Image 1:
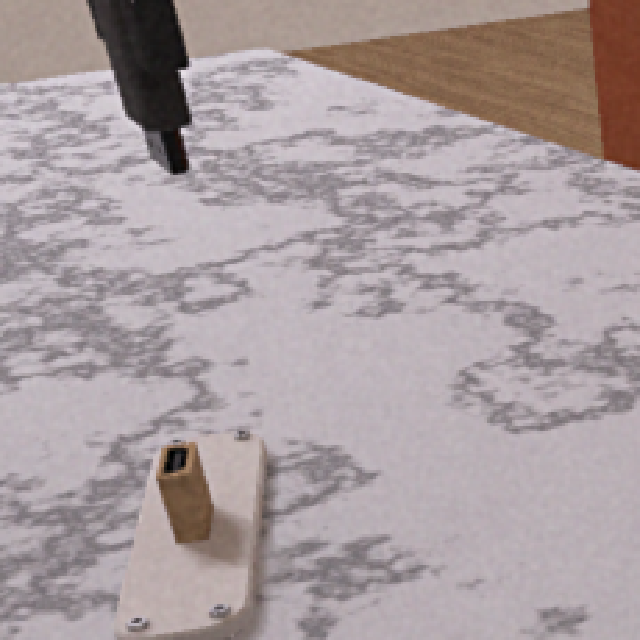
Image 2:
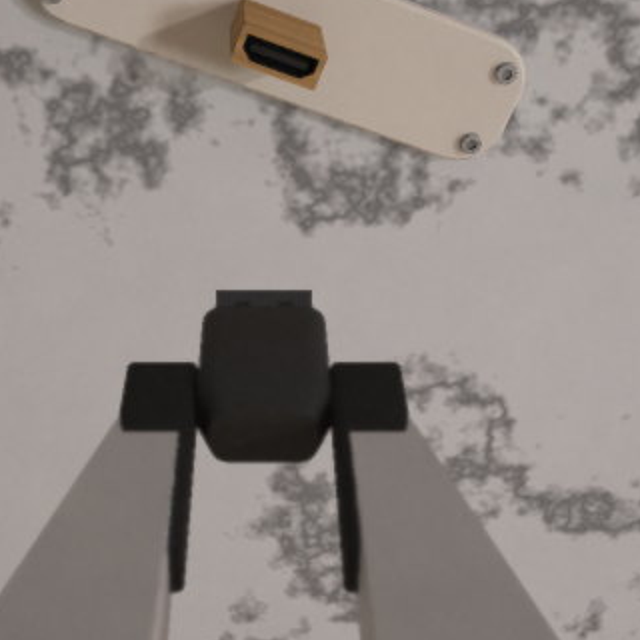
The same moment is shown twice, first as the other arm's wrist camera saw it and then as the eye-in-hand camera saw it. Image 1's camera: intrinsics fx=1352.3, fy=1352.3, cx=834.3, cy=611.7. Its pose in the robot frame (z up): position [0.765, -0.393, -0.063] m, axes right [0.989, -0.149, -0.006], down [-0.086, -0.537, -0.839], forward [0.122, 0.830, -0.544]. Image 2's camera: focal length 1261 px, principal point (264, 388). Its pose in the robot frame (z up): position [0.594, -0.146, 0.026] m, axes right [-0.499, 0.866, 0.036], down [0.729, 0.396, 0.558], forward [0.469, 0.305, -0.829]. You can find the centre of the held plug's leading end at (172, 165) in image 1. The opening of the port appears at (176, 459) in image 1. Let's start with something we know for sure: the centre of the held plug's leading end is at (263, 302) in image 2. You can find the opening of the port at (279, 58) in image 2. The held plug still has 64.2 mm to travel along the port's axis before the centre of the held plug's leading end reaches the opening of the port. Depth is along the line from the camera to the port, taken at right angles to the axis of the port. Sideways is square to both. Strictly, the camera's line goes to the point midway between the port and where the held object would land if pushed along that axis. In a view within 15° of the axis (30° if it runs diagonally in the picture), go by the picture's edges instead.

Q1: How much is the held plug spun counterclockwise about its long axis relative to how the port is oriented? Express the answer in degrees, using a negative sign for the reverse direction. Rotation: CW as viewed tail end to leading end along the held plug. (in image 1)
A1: 21.0
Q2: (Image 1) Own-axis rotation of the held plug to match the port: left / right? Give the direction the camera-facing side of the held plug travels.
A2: left
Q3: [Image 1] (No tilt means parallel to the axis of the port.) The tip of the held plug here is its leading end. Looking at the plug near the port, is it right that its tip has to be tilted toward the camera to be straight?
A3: Yes
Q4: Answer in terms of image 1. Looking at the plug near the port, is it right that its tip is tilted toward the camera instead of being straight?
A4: No
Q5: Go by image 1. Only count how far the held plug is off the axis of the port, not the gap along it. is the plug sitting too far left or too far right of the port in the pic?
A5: too far right
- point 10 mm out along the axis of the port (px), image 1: (163, 419)
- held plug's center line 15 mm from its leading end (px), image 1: (151, 89)
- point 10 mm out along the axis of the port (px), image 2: (282, 77)
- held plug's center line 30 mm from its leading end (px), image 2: (263, 415)
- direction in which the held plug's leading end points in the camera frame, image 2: [0.00, -0.54, 0.84]
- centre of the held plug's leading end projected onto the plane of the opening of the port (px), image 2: (251, 133)
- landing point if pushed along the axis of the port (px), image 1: (248, 449)
